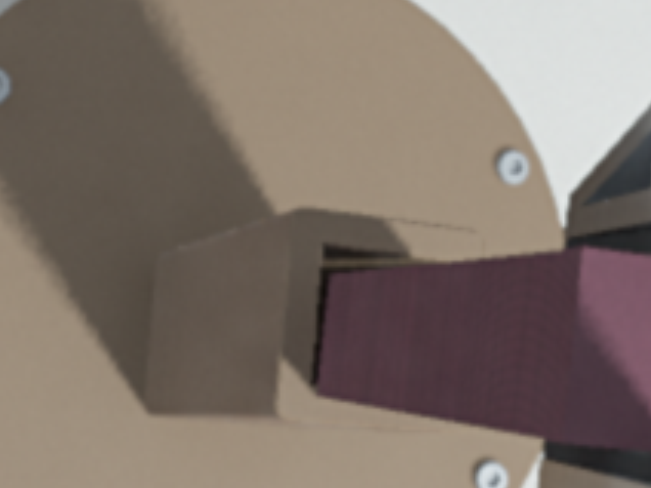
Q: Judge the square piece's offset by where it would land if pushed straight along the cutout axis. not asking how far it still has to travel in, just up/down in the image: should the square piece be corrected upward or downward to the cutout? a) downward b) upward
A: b

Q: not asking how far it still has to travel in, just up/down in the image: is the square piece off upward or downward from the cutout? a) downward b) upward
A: a

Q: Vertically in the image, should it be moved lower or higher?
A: Higher

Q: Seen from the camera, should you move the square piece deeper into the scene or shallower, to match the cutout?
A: Deeper

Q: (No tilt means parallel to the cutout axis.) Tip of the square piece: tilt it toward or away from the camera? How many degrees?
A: Toward, 6.4°

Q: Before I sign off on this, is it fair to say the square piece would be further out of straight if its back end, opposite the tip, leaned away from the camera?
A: No

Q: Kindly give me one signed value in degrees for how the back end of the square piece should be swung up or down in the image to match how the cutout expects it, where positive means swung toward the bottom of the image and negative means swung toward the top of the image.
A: -2.1°

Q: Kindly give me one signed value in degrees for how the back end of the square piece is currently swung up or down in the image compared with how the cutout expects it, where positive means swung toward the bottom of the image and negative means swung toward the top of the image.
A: +2.1°
